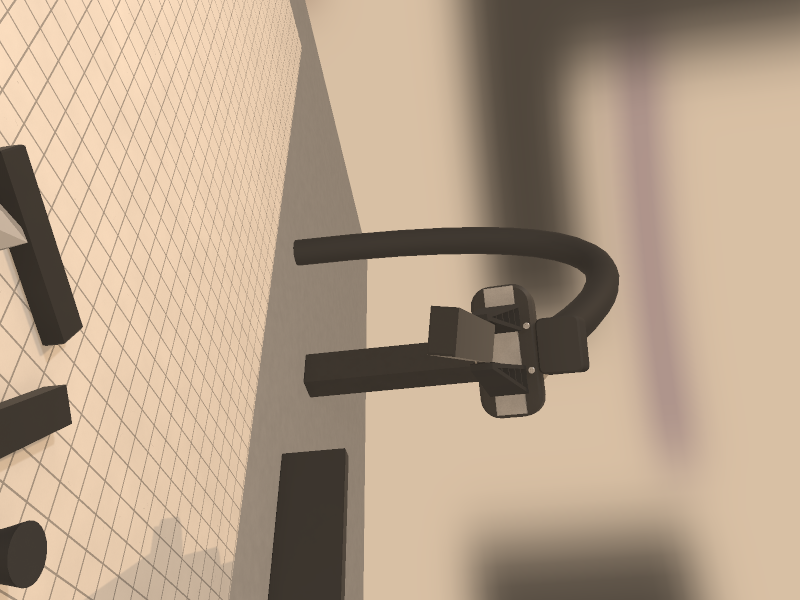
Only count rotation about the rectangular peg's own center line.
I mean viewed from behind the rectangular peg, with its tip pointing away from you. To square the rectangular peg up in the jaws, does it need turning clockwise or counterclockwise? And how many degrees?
11° clockwise
